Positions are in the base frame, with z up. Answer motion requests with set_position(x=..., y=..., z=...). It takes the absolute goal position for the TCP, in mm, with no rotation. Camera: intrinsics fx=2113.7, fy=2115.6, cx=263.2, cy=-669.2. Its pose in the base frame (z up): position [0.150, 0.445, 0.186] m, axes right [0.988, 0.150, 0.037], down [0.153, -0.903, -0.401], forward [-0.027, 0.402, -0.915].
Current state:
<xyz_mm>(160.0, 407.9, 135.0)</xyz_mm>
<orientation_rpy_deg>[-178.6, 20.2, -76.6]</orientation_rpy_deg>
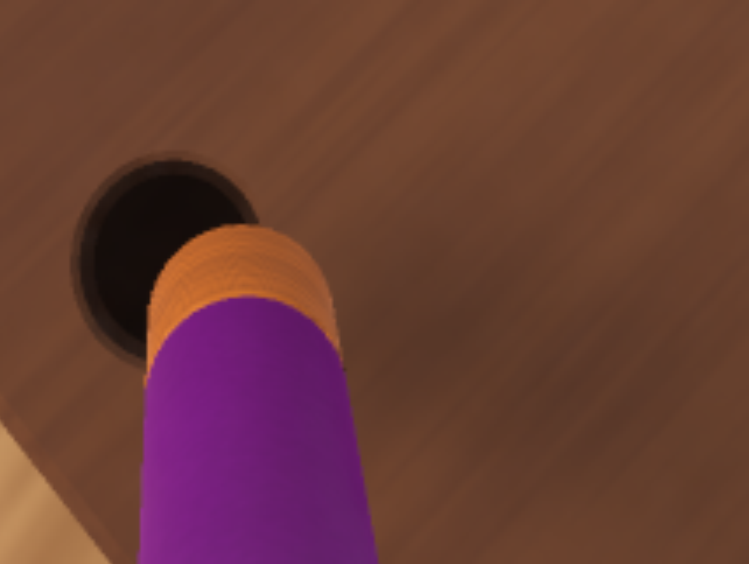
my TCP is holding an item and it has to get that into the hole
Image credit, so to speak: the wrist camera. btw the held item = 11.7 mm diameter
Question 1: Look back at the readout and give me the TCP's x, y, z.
(160.0, 407.9, 135.0)
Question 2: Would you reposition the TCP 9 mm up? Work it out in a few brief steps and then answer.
Now at (160.0, 407.9, 135.0)
Move by (0.0, 0.0, 9.0)
x: 160.0 + 0.0 = 160.0
y: 407.9 + 0.0 = 407.9
z: 135.0 + 9.0 = 144.0
Final answer: set_position(x=160.0, y=407.9, z=144.0)
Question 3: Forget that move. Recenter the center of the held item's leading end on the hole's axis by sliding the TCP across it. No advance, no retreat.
set_position(x=155.2, y=410.3, z=135.0)
